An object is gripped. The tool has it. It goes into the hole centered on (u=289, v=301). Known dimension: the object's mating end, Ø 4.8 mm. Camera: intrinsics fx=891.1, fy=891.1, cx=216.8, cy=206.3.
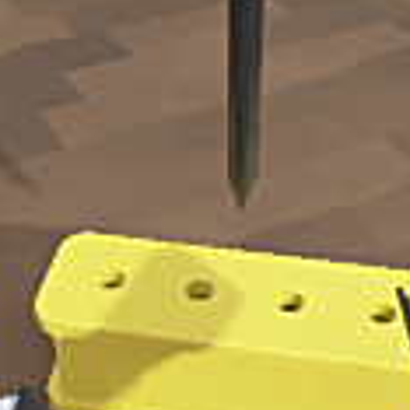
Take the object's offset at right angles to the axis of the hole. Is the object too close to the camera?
No.
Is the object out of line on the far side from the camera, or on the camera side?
On the far side from the camera, 2 mm.
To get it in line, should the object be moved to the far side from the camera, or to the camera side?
To the camera side, 2 mm.
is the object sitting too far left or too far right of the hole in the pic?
too far left
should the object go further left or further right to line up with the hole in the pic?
further right
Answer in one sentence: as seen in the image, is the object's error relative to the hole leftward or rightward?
Its error is leftward.
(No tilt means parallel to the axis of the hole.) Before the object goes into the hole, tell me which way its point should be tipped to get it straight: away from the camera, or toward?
Toward
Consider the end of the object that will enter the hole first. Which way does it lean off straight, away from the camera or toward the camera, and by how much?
Away from the camera, 6°
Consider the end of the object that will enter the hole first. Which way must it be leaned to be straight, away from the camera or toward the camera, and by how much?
Toward the camera, 6°
